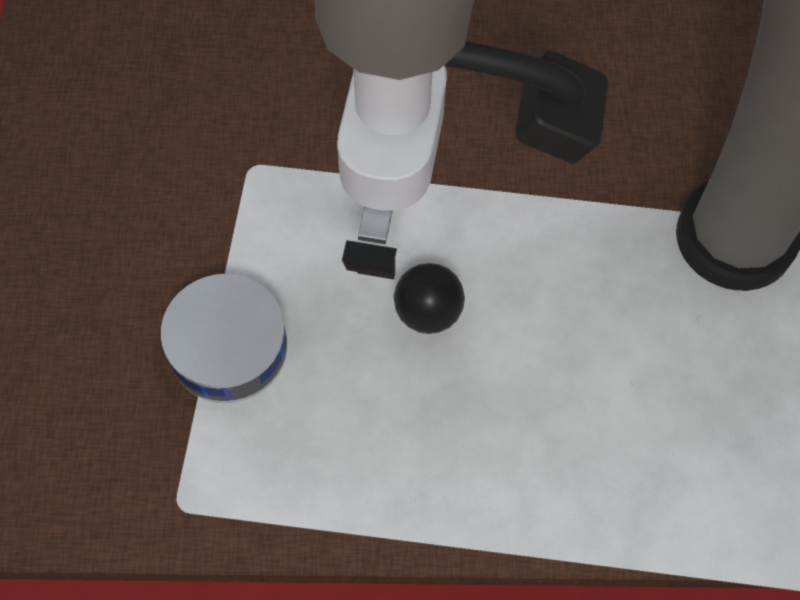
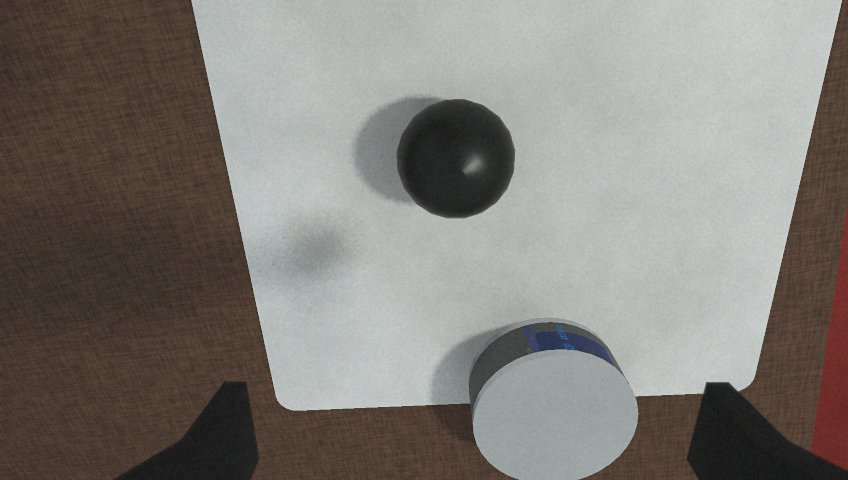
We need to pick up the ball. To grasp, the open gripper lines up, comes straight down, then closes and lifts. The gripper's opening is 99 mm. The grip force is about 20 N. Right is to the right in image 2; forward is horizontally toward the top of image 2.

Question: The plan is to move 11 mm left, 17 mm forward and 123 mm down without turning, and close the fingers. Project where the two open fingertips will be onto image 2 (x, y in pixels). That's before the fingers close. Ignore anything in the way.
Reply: (310, 186) and (540, 185)

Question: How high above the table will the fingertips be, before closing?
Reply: 31 mm

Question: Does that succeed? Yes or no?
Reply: Yes

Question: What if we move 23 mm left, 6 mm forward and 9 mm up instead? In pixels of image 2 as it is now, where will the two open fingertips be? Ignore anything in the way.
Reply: (127, 429) and (610, 429)
